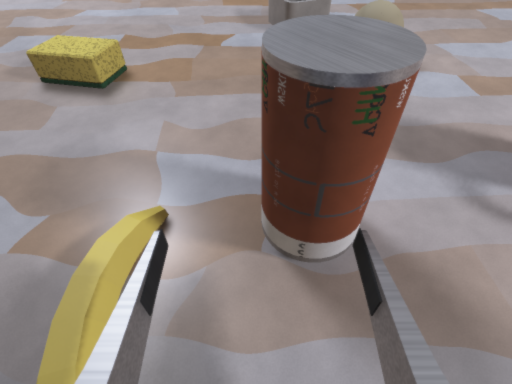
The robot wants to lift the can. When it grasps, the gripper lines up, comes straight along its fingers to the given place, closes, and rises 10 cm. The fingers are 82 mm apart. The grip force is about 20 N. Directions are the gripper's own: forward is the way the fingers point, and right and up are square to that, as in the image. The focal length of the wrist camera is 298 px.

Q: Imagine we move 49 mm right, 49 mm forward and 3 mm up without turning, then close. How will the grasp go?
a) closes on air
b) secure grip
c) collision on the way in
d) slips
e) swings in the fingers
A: c

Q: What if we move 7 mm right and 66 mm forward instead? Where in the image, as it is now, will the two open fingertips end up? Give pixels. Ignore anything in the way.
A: (202, 144) and (341, 143)

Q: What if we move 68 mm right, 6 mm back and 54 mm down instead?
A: (309, 303) and (460, 303)

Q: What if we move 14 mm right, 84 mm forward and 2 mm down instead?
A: (216, 131) and (346, 130)

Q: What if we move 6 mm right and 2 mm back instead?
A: (179, 240) and (371, 239)

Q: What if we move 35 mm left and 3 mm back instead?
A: (83, 242) and (274, 242)

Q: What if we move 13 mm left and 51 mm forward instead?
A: (161, 161) and (310, 160)

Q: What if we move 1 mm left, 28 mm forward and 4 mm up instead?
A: (174, 185) and (341, 184)
